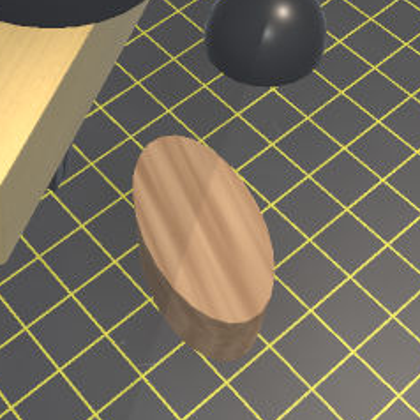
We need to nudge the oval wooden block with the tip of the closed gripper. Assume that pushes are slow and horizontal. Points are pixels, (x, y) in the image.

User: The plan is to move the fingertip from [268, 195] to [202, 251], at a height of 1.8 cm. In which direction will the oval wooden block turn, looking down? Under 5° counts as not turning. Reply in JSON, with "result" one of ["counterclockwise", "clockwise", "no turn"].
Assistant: {"result": "no turn"}
